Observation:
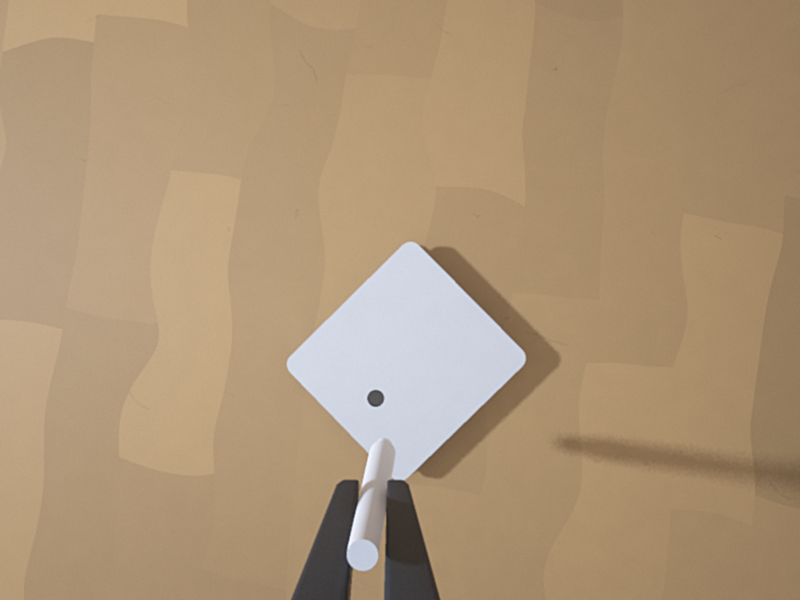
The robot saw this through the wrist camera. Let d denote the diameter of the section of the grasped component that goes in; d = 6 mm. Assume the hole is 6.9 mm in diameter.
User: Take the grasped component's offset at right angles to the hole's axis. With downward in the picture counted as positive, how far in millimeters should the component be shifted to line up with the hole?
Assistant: -9.8 mm
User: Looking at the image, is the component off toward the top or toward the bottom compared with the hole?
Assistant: It's off toward the bottom of the image.
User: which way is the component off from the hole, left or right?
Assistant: right
